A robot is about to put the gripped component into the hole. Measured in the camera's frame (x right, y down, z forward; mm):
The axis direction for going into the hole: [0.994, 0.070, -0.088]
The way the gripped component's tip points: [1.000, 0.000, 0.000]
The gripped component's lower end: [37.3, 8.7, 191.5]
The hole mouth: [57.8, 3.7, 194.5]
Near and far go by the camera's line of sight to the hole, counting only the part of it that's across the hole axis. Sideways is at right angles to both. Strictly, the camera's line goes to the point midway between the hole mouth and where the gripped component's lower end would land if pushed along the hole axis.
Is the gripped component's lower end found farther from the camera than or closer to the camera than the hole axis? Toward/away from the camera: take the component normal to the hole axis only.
closer
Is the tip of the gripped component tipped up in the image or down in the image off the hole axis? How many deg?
up, 4 degrees
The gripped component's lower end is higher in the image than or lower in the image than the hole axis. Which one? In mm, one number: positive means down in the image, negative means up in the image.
6.6
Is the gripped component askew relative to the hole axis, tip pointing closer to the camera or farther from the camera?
farther
